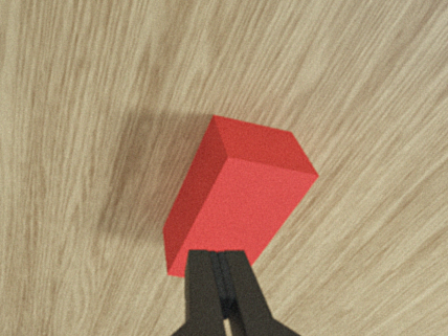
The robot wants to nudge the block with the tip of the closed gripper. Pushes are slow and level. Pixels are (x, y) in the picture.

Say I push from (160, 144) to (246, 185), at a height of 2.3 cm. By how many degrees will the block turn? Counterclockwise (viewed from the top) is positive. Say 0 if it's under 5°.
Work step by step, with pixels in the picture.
In the picture, it goes mostly right.
The center of mass is at (226, 207).
The push's line passes above the center of mass.
Pushing right, above the center of mass, turns it clockwise.
Answer: -37
